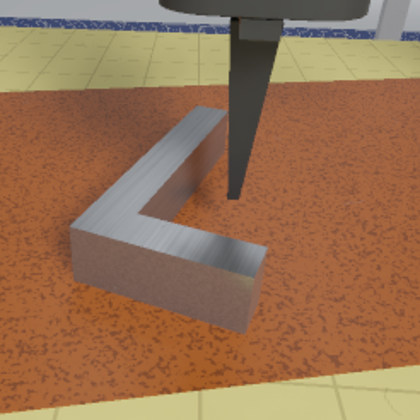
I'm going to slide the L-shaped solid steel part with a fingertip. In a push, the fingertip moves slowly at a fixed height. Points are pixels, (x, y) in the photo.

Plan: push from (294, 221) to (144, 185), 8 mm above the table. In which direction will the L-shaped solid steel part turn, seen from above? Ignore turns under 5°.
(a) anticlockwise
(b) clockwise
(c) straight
a
